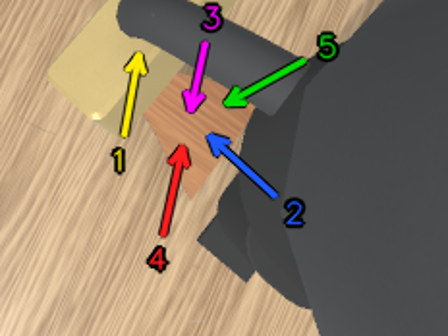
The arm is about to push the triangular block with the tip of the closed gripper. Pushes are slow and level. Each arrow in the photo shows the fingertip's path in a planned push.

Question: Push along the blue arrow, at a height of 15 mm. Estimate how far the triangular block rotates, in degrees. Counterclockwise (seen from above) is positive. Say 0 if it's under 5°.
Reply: 0
